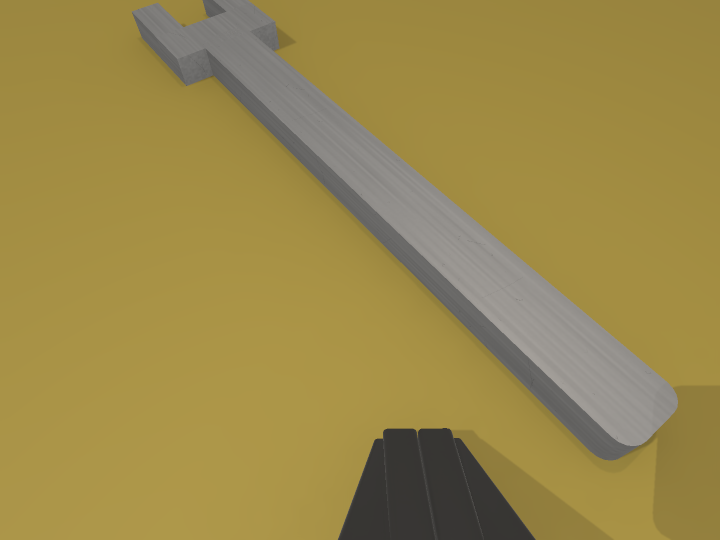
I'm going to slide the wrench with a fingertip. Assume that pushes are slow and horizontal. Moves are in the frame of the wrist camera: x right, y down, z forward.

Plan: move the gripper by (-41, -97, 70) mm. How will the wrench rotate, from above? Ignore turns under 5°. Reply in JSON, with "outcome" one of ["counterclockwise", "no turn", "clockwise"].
{"outcome": "no turn"}

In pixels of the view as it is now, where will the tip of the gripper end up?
(277, 102)
